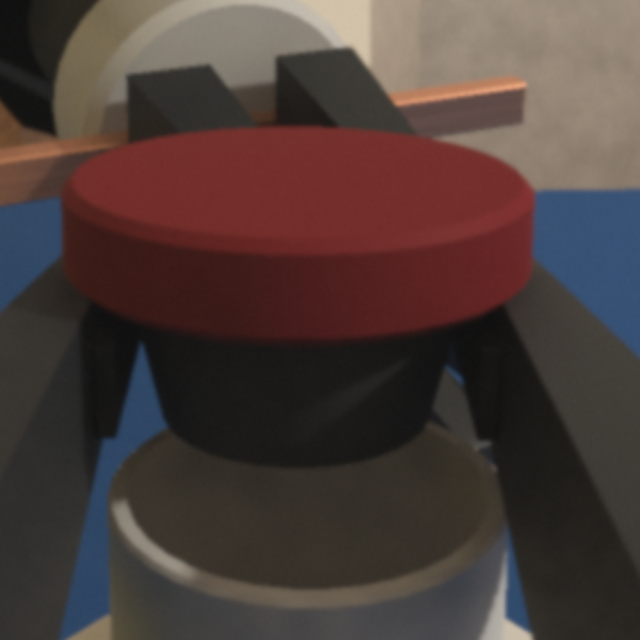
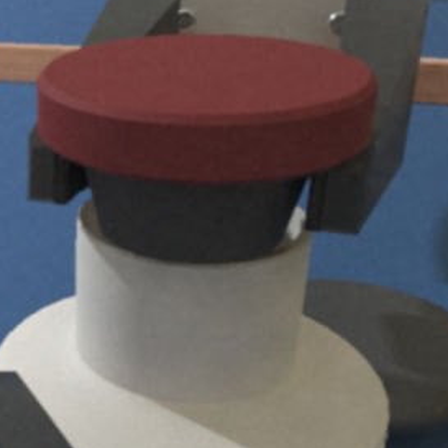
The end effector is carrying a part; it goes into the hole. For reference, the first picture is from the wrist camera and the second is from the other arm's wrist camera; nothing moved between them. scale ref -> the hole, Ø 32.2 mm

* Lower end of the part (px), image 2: (189, 224)
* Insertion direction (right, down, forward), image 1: [0.00, 0.98, 0.18]
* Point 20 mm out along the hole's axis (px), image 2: (200, 91)
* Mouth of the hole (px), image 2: (191, 216)
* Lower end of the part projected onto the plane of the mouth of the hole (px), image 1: (296, 431)
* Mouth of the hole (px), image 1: (307, 483)
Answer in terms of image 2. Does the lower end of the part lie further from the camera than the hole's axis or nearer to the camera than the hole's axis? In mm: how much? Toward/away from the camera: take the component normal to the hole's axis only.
Nearer, 10.1 mm
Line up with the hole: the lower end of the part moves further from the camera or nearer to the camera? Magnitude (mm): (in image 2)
Further, 10.1 mm
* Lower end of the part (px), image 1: (296, 404)
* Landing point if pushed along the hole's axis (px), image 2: (188, 242)
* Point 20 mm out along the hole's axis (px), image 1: (308, 270)
